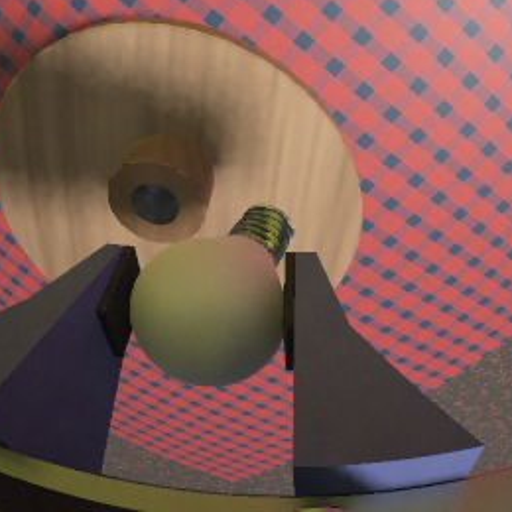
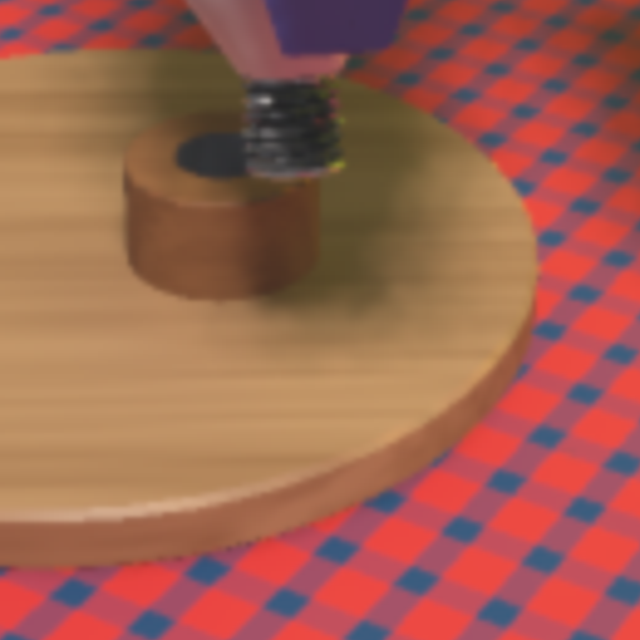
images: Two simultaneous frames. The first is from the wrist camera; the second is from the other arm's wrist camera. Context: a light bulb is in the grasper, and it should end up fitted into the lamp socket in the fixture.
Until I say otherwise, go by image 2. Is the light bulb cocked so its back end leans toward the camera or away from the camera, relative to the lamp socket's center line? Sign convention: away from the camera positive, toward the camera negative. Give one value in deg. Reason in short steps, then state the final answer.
If it were straight, the light bulb would be seen about 60° from end-on
It's seen about 80° from end-on
Its back end leans 80 - 60 = 20° away from the camera, so its leading end points toward the camera
Answer: 20
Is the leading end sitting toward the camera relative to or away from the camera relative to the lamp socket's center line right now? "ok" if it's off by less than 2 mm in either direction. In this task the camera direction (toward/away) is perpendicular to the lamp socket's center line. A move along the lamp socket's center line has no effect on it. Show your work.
Image 2: leading end at (295, 170), lamp socket at (222, 155)
Image 1: leading end at (269, 225), lamp socket at (154, 204)
Let g be the gap along the axis, d the offset away from image 2's camera, and s the offset to the right in image 2
s ≈ 9.2 mm
In image 2 it looks -2.0 mm out along the axis: 0.87 g + 0.49 d - 0.01 s = -2.0
In image 1 it looks 23.8 mm across the axis (right is positive): -0.93 d - 0.36 s = 23.8
Solving: g = 14.2 mm, d = -29.2 mm
Answer: Toward
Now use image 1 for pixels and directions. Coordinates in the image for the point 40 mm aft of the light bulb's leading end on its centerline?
(171, 362)
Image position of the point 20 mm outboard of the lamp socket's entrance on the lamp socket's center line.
(132, 254)
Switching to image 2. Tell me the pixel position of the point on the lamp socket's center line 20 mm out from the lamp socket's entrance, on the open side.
(219, 19)
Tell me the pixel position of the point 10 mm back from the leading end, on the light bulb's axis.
(291, 87)
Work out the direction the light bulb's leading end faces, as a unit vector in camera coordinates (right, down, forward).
[0.04, 0.99, 0.12]
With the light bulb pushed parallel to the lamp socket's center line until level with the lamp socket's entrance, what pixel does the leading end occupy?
(296, 269)
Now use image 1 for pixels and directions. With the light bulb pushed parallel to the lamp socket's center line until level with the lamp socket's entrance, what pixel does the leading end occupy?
(272, 190)
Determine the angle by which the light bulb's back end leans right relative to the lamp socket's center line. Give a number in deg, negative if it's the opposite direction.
-18
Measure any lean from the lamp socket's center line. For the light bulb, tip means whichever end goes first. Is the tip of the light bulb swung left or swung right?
It's swung right.
